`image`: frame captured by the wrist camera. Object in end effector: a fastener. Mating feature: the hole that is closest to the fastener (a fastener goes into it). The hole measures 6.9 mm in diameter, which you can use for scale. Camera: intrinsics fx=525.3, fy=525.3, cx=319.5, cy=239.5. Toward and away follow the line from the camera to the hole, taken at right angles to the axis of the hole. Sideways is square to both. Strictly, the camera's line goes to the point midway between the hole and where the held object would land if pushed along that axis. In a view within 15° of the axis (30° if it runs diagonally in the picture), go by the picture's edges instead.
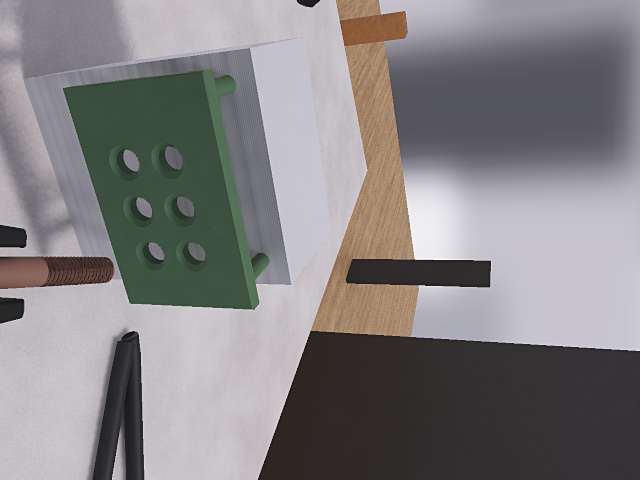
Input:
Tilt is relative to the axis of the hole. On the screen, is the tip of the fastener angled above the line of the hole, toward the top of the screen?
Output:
No
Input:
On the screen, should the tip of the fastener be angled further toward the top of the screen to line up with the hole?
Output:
Yes
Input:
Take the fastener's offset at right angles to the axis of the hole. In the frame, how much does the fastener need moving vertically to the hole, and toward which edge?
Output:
1.8 mm, toward the top edge
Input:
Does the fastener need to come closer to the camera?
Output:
Yes.
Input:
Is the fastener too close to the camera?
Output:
No.
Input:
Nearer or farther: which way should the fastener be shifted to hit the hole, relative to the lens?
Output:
Nearer
